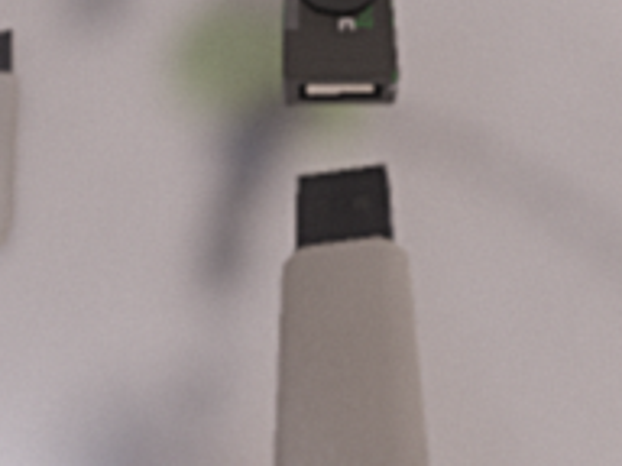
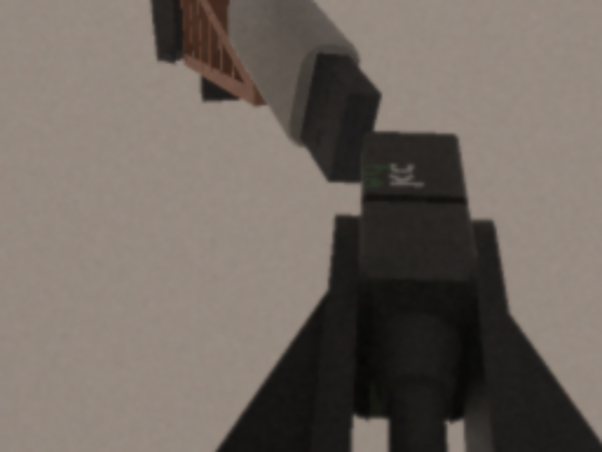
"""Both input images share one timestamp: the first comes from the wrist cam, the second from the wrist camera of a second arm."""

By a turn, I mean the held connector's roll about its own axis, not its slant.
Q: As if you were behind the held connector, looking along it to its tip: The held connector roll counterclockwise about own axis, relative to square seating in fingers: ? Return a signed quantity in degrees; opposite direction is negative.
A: 10.6
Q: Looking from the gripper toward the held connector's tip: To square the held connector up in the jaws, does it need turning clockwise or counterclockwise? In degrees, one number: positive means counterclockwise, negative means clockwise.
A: -10.6
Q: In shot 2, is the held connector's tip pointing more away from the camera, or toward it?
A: Toward
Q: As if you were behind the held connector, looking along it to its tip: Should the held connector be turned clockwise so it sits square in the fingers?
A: Yes
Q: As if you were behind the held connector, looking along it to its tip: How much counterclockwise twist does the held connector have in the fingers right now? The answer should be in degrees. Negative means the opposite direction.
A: 10.6
